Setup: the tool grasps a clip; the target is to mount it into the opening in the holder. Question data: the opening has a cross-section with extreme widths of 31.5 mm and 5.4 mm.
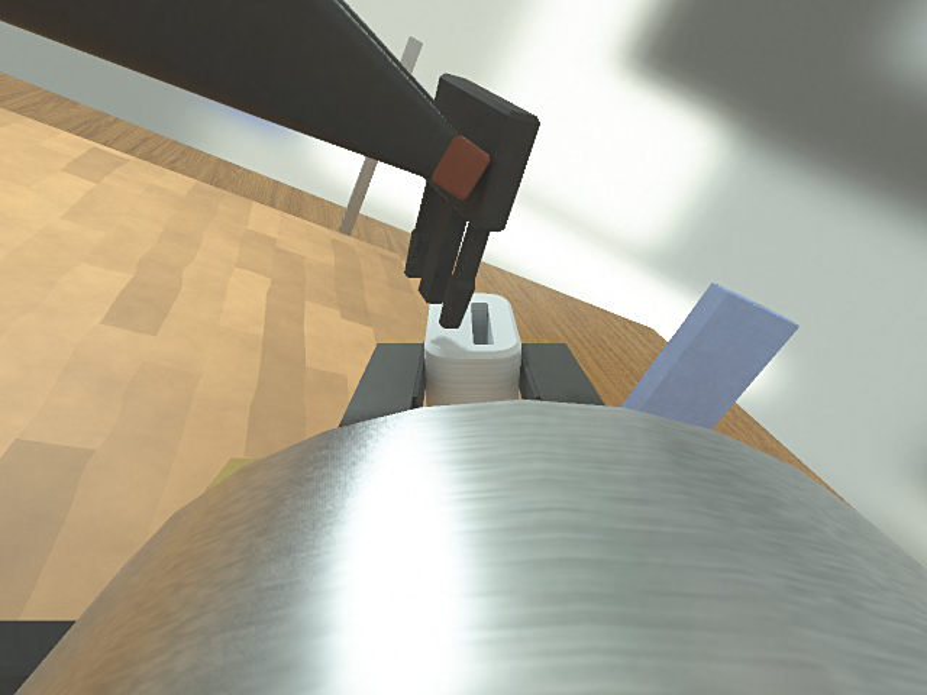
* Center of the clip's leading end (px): (430,298)
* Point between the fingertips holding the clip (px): (474,168)
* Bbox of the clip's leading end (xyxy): [403, 272, 460, 328]
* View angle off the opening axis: 68°
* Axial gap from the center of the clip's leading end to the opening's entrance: 10 mm
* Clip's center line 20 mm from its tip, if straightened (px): (428,220)
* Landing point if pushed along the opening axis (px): (430,334)
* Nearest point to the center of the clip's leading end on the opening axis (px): (481,287)

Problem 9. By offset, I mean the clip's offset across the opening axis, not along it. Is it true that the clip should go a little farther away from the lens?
Yes

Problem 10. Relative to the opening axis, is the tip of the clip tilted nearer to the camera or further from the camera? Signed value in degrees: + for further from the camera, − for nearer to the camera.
8

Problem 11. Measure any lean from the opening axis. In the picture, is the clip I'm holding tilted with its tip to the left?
Yes

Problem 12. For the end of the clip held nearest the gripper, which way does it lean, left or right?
right

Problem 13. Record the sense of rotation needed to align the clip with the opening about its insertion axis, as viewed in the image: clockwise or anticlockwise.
clockwise

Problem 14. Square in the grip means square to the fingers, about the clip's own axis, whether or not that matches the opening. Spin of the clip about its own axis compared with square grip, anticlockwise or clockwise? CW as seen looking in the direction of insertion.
Anticlockwise
